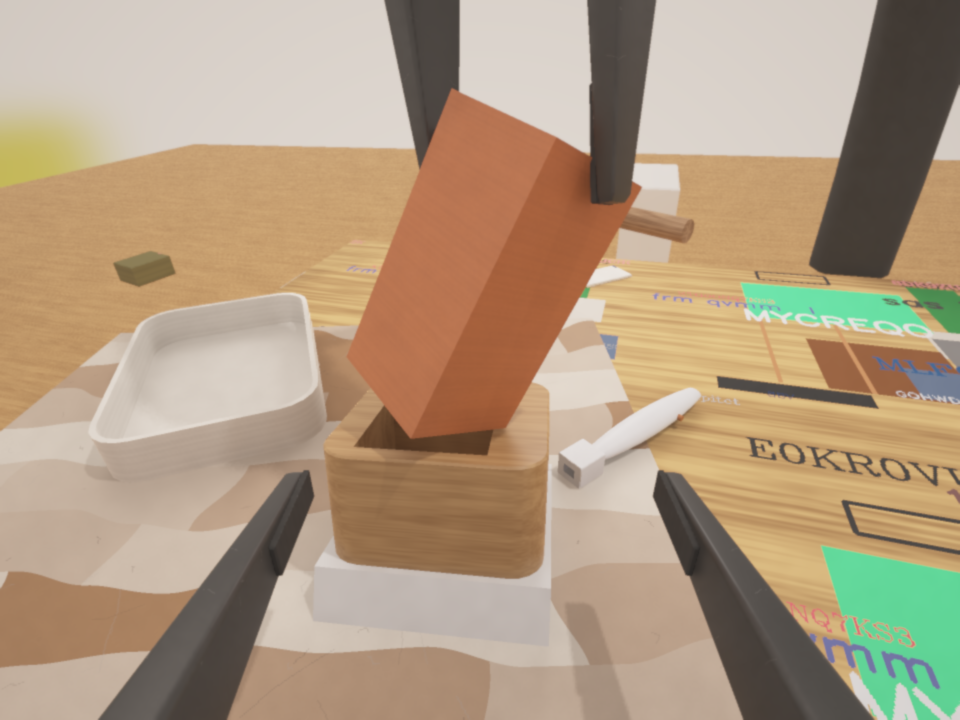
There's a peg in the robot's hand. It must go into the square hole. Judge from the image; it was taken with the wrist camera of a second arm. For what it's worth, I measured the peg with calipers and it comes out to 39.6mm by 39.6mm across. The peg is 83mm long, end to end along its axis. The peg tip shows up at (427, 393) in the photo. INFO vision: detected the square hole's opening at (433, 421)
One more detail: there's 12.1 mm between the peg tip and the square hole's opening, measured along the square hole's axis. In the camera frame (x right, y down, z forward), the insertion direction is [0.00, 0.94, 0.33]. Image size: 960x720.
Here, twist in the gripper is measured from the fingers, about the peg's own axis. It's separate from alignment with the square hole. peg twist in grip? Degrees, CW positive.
+3°
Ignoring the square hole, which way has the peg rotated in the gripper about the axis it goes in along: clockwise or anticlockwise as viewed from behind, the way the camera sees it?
clockwise
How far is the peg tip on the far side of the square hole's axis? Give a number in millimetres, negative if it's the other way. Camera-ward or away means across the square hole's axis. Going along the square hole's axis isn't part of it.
-4
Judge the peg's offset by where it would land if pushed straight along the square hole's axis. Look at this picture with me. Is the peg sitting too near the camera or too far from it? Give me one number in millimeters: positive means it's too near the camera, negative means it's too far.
+4 mm
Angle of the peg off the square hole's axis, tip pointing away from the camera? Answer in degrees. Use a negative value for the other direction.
8
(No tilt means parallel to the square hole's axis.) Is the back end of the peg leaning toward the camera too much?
Yes
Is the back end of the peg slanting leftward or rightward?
It slants rightward.
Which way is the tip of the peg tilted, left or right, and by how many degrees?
Left, 24 degrees
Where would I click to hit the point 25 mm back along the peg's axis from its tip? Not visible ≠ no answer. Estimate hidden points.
(459, 326)
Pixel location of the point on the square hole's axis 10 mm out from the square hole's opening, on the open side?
(432, 393)
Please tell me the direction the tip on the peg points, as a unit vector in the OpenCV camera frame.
[-0.42, 0.83, 0.37]
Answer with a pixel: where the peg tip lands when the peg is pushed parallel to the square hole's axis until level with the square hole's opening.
(428, 427)
